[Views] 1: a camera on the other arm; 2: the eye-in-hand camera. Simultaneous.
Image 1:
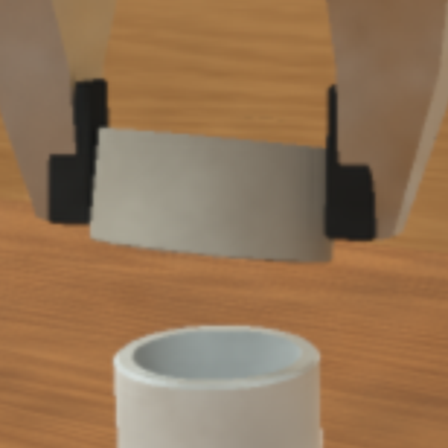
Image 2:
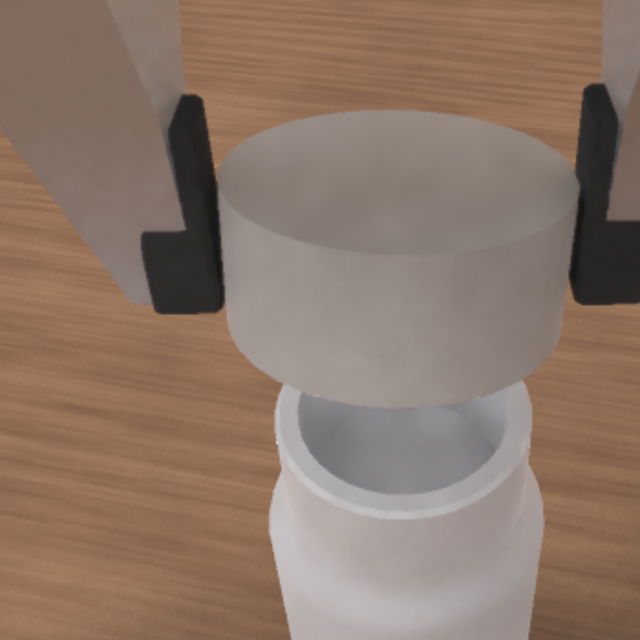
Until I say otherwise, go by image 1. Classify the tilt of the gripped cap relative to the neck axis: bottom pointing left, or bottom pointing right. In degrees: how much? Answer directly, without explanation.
8 deg left

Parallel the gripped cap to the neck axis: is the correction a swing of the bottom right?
Yes

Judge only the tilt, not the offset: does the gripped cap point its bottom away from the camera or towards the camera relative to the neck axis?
Towards

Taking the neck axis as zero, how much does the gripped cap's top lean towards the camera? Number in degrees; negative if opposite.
-11
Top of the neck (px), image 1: [216, 353]
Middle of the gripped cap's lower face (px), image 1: [209, 250]
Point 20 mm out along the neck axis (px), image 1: [212, 218]
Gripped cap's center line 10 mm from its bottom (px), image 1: [217, 179]
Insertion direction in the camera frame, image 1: [0.06, 0.95, 0.29]
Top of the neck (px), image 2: [403, 406]
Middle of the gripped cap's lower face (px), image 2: [394, 310]
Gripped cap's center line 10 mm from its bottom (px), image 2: [397, 224]
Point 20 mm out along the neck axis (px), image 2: [399, 278]
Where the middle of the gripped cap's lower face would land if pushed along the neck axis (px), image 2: [398, 405]
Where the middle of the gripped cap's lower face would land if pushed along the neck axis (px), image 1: [212, 352]
